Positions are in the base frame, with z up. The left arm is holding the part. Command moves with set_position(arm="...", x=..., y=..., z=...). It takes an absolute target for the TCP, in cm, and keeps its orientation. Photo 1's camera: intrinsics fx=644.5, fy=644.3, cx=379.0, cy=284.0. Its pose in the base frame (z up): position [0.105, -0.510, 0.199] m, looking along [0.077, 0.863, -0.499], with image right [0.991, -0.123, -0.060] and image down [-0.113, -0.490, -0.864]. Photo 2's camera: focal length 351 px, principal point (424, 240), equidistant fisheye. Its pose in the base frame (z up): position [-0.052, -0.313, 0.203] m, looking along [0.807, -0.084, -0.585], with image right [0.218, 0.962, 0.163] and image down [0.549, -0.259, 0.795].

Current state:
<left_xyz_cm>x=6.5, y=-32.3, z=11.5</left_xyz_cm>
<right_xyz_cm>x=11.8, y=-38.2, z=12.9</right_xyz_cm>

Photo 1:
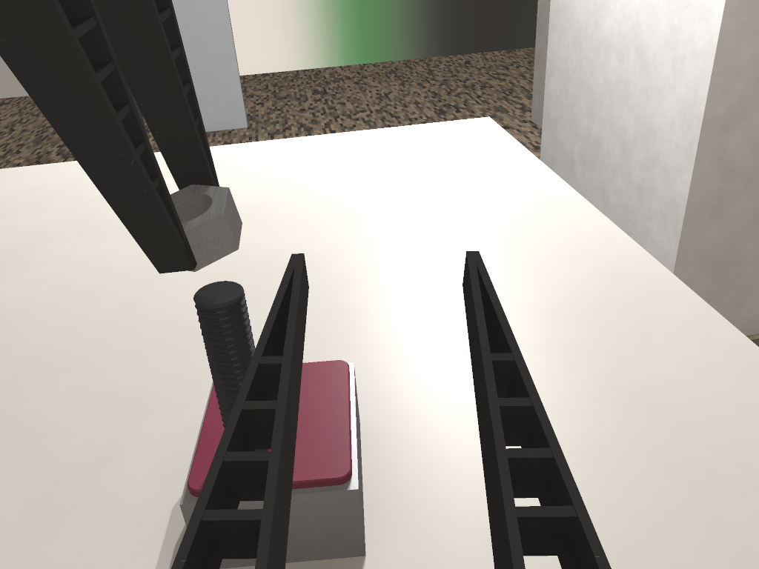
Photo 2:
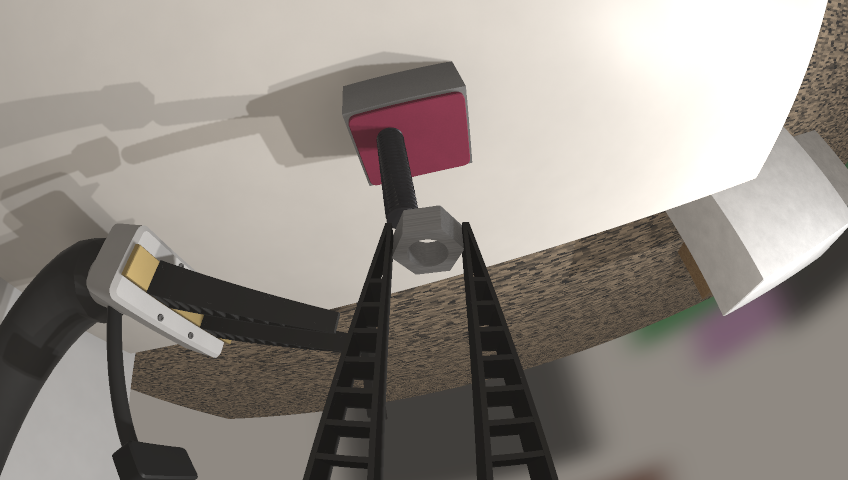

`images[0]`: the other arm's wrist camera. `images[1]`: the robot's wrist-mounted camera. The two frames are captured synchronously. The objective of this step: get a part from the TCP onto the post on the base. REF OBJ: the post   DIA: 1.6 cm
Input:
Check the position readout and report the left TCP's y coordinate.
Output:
-32.3 cm
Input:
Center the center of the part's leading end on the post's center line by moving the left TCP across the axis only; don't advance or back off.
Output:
set_position(arm="left", x=6.9, y=-33.3, z=11.5)
